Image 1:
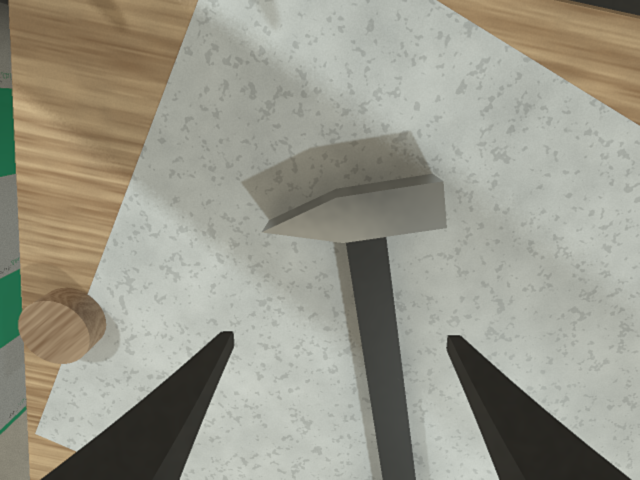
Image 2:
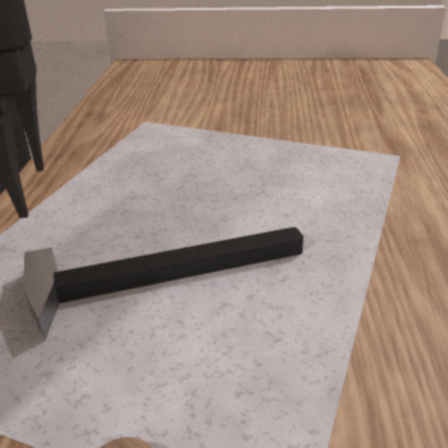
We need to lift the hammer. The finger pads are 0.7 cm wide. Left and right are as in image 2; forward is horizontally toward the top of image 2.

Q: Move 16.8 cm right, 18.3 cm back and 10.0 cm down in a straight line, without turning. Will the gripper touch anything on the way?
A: No
